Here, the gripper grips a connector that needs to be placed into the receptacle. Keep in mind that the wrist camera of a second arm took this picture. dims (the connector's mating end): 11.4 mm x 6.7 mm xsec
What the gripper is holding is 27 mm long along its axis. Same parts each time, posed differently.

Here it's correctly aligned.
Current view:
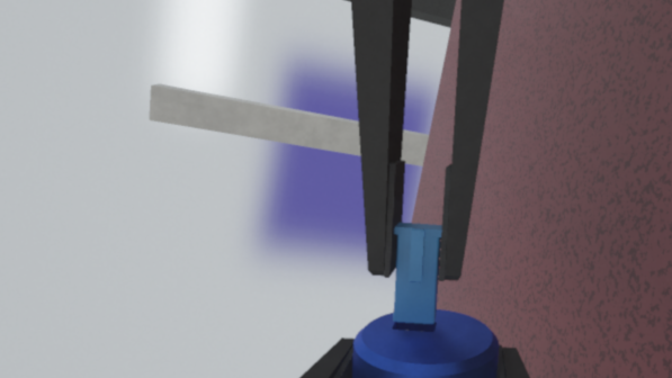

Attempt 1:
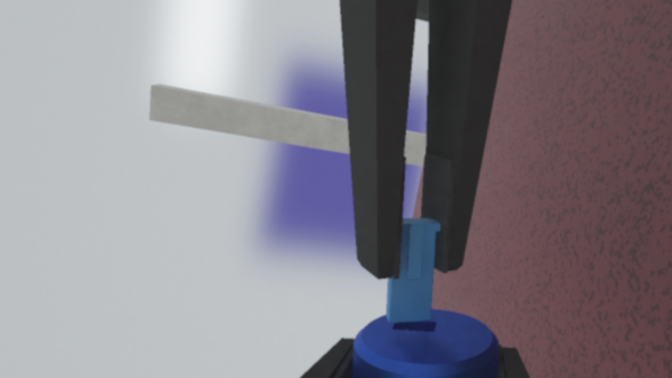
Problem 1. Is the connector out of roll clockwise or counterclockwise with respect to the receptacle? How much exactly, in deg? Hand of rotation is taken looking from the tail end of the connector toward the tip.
counterclockwise, 19°
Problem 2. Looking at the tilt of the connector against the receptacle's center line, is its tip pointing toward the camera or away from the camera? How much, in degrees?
away, 1°
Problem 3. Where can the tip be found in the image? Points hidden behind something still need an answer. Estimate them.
[408, 317]

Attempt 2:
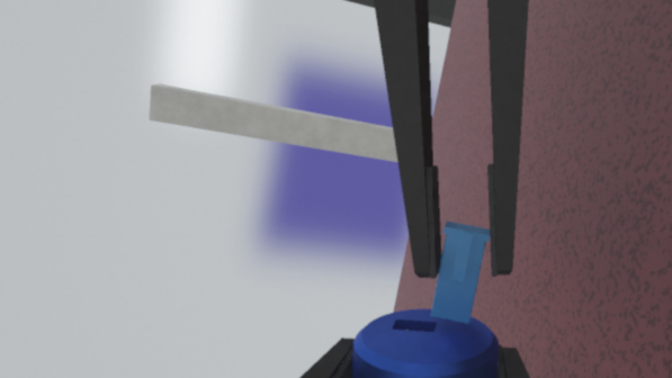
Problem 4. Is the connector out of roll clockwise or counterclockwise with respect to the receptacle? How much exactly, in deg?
clockwise, 1°
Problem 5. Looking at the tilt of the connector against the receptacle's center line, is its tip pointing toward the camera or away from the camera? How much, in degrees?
away, 3°
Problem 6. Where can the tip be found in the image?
[450, 315]

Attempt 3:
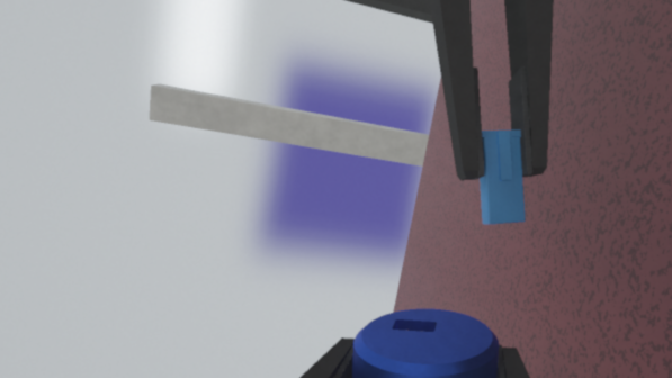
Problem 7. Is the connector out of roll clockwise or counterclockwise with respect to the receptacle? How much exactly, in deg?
counterclockwise, 18°
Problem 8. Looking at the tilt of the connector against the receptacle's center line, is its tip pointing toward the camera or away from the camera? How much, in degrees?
toward, 8°
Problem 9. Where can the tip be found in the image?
[503, 223]

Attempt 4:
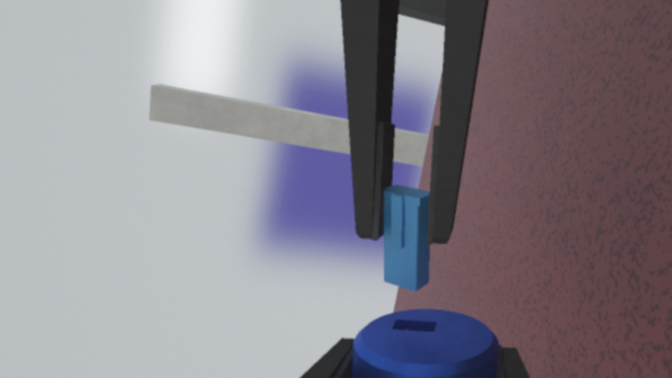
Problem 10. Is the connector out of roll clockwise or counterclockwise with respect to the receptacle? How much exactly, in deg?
clockwise, 27°
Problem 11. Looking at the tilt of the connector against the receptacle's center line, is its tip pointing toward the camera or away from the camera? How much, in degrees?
away, 9°
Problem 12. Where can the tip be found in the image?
[406, 282]

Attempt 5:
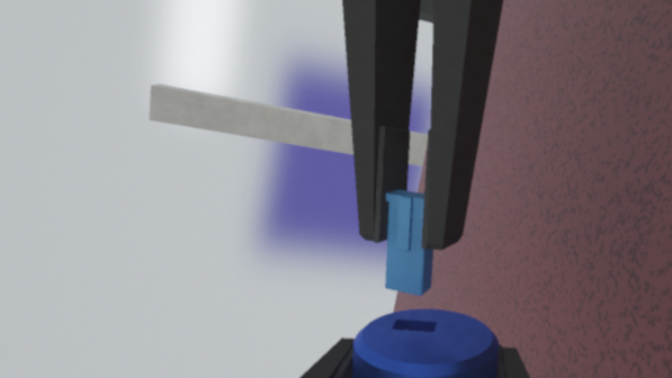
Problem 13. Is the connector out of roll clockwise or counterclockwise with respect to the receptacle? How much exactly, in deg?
clockwise, 18°
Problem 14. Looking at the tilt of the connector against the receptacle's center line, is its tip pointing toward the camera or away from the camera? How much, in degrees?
away, 4°
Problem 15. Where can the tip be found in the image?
[408, 288]

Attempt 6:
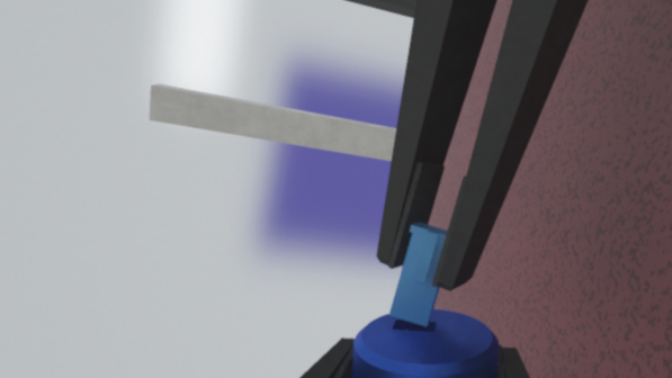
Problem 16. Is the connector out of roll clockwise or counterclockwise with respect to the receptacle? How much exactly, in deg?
clockwise, 3°
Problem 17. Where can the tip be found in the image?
[409, 317]

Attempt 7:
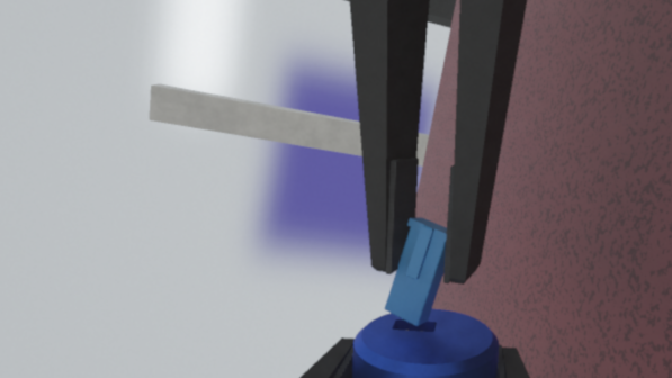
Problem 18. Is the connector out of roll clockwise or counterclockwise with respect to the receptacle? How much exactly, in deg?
clockwise, 22°
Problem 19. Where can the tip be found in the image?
[406, 315]
